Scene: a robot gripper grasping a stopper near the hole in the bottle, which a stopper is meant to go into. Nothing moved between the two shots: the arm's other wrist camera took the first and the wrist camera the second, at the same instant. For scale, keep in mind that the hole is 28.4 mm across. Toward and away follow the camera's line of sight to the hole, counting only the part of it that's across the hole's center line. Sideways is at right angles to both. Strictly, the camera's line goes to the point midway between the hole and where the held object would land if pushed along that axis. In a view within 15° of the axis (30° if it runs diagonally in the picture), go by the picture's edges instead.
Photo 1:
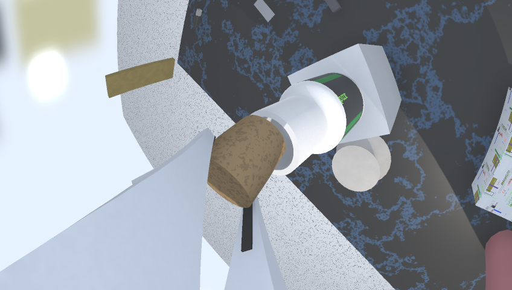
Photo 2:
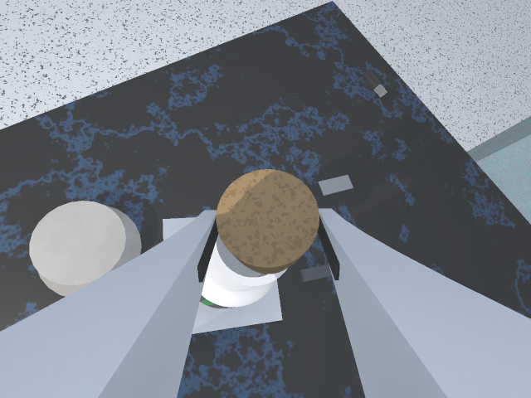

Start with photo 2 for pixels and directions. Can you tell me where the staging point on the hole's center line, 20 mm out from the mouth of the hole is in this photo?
(266, 226)
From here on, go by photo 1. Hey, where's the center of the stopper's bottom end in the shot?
(262, 137)
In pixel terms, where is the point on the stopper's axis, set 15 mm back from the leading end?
(242, 158)
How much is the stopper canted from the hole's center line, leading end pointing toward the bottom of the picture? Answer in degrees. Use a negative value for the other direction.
-14
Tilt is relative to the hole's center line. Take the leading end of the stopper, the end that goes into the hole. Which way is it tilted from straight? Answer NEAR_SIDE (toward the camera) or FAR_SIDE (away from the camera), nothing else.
NEAR_SIDE
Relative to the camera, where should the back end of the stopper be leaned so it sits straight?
Toward the camera
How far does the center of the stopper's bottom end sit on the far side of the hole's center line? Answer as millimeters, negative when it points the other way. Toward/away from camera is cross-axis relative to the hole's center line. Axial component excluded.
-2.3
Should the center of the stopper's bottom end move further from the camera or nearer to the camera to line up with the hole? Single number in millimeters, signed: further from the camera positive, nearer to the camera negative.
2.3
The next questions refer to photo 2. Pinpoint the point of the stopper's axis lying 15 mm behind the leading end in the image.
(267, 229)
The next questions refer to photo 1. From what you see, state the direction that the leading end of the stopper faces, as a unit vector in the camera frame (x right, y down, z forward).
[0.57, -0.63, 0.53]
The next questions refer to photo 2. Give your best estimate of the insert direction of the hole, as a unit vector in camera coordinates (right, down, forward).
[-0.26, 0.34, 0.91]
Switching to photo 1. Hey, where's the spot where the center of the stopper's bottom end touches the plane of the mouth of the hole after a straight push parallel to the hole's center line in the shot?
(266, 134)
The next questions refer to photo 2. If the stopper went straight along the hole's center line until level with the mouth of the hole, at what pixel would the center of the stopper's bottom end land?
(265, 242)
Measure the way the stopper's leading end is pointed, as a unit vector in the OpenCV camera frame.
[0.01, 0.36, 0.93]
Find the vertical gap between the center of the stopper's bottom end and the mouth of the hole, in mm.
3.6 mm
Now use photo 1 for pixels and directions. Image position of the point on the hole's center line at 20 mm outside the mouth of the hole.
(239, 162)
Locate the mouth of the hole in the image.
(269, 144)
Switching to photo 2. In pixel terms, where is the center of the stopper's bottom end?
(268, 240)
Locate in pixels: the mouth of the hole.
(252, 239)
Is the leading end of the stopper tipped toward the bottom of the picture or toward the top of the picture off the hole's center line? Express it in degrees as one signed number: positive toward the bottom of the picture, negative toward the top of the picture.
1
